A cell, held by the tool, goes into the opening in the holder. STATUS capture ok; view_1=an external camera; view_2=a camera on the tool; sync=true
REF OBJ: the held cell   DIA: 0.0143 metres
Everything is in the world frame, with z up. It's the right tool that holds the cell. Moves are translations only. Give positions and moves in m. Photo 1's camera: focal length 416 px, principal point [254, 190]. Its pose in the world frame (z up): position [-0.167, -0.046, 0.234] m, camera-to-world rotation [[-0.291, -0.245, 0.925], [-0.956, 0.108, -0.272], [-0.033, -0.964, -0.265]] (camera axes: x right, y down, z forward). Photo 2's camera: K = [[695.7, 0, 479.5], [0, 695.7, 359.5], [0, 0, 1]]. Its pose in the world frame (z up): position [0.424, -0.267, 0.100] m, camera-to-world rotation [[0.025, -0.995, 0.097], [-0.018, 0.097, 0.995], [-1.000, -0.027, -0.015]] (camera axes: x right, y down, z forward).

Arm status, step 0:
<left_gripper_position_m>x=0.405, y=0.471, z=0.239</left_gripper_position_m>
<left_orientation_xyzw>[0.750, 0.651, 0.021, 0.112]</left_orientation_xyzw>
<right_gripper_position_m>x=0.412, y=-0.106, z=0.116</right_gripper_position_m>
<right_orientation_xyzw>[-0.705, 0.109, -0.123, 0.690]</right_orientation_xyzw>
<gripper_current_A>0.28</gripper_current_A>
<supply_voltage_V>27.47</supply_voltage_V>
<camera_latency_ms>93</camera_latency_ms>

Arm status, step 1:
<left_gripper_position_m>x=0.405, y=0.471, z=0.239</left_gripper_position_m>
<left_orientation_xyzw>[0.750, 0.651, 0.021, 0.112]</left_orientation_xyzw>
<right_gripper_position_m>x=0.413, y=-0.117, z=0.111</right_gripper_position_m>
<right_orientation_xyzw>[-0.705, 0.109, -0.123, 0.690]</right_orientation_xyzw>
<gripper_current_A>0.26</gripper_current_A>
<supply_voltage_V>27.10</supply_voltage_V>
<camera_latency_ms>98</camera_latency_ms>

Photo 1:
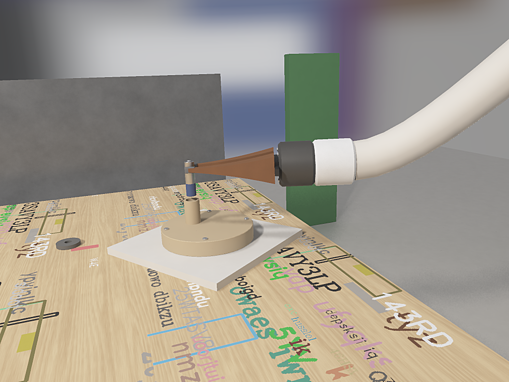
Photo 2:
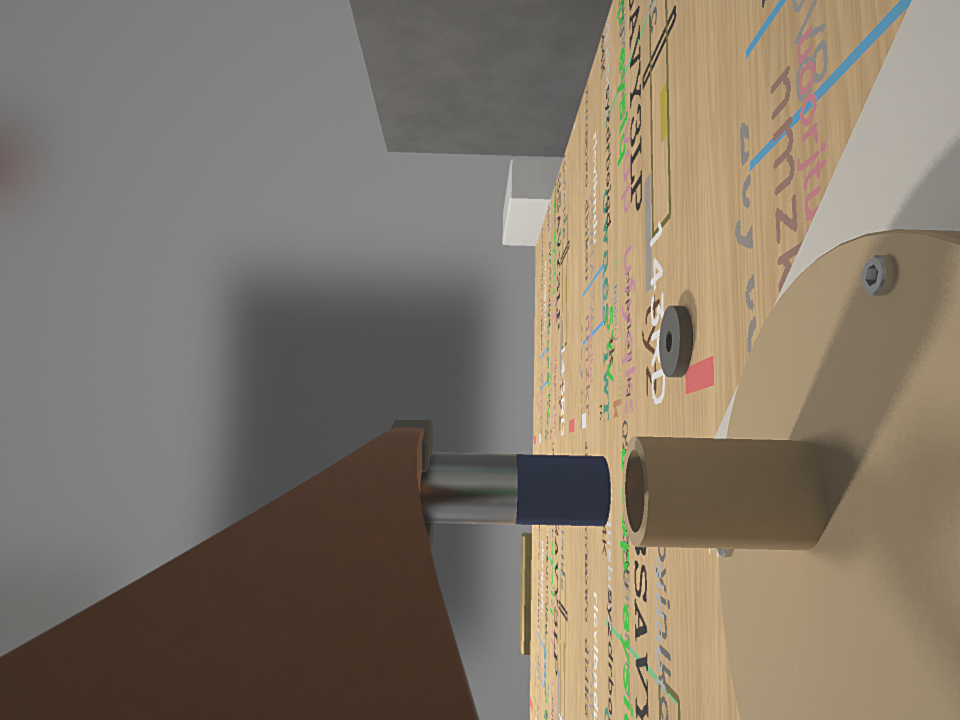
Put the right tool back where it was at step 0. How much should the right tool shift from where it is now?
x=-0.001, y=0.011, z=0.005

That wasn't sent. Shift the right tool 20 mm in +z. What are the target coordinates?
x=0.413, y=-0.117, z=0.131

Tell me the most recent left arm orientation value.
[0.750, 0.651, 0.021, 0.112]
